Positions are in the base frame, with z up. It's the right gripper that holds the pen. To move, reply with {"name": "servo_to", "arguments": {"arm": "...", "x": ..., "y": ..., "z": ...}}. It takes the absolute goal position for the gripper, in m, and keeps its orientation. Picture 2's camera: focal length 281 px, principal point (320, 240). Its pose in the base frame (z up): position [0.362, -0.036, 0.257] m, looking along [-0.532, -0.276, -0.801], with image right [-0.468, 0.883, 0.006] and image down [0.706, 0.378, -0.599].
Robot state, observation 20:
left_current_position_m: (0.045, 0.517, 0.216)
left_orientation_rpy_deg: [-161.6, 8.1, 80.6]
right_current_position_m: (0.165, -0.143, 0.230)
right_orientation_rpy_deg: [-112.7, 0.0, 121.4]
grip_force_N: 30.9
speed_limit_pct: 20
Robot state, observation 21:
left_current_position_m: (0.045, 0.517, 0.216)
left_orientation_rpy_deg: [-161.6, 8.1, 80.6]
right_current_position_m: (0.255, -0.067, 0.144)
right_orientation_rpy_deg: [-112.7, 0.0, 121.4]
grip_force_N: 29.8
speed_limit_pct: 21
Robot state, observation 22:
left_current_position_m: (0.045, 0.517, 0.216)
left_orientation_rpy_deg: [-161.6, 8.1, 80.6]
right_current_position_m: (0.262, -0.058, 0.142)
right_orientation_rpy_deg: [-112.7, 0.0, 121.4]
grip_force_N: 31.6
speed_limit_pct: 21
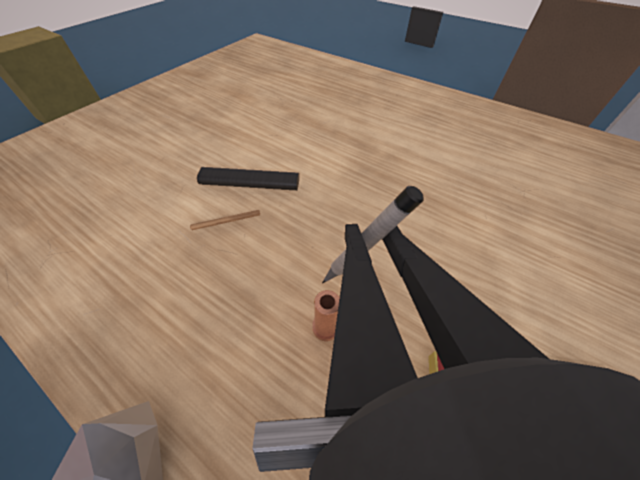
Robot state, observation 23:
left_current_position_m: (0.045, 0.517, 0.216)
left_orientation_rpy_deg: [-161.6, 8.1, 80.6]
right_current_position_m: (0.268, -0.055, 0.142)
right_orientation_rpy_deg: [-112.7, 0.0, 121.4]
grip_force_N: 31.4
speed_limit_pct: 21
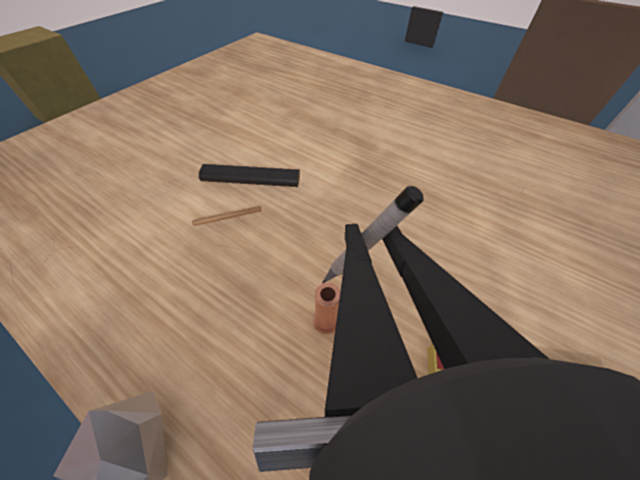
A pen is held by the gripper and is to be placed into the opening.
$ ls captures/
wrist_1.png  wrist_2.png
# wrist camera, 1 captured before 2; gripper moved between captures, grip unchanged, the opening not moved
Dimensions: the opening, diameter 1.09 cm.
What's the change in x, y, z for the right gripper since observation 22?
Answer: (0.006, 0.003, 0.000)
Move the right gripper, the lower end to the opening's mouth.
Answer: {"name": "servo_to", "arguments": {"arm": "right", "x": 0.268, "y": -0.051, "z": 0.130}}
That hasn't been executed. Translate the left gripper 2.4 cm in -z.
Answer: {"name": "servo_to", "arguments": {"arm": "left", "x": 0.045, "y": 0.517, "z": 0.192}}
